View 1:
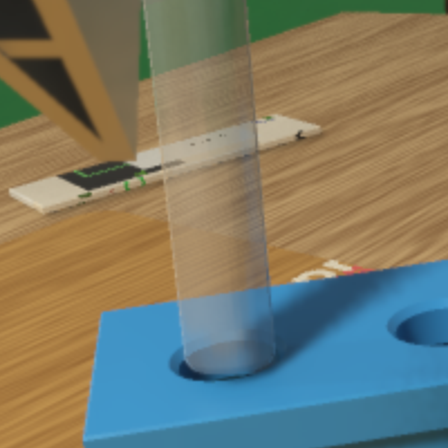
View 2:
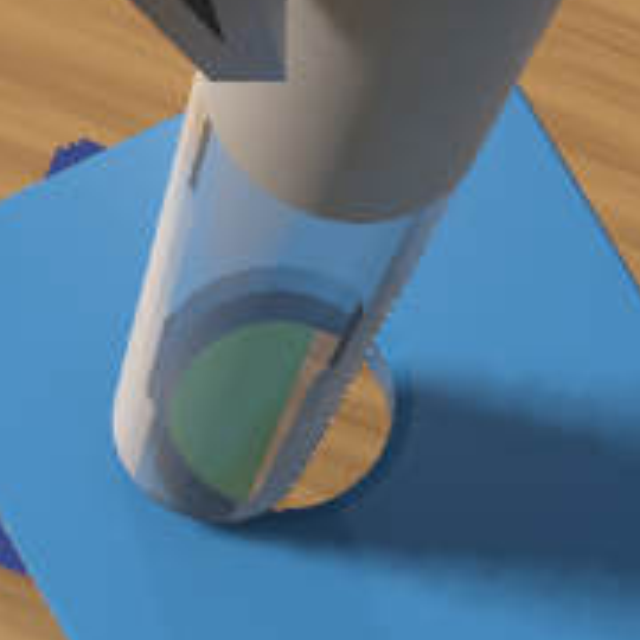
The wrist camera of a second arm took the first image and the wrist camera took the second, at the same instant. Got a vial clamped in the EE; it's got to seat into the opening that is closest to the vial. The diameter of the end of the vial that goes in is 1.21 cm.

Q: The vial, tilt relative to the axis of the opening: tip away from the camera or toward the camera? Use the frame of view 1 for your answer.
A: Toward
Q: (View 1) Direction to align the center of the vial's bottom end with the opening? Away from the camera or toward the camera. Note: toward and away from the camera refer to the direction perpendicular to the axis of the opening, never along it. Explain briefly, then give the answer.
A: View 1: tip at (231, 362), opening at (227, 354)
View 2: tip at (212, 429), opening at (279, 392)
Let g be the gap along the axis, d the offset away from view 1's camera, and s the offset to the right in view 1
s ≈ 0.2 mm
In view 1 it looks -1.0 mm out along the axis: 0.91 g + 0.4 d = -1.0
In view 2 it looks -4.0 mm across the axis (right is positive): 0.86 d + 0.51 s = -4.0
Solving: g = 1.0 mm, d = -4.8 mm
Answer: Away
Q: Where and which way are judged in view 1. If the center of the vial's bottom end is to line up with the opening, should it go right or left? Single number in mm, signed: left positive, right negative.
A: +0.2
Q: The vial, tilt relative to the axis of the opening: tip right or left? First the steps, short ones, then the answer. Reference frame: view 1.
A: Tip at (231, 362)
30 mm back along its center line: (207, 125)
If it were straight, that would be at (189, 133)
The difference has a component of 19.1 px right
At about 8.31 px/mm, that's 19.1 / 8.31 = 2.3 mm
Its back end leans asin(2.3 / 30) = 4° that way, so its tip points left
Answer: Left
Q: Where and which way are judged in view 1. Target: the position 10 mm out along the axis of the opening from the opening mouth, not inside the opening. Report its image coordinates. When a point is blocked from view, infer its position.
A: (215, 285)
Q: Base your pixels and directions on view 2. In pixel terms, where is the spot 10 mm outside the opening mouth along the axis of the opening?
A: (278, 334)
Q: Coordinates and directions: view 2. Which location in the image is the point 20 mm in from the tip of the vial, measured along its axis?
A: (259, 308)
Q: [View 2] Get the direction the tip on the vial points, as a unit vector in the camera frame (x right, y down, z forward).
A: [-0.25, 0.17, 0.95]
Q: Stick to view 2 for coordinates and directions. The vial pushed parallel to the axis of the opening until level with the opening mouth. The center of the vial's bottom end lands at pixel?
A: (213, 434)
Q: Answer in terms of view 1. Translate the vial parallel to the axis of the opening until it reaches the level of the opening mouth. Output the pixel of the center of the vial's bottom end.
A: (232, 368)
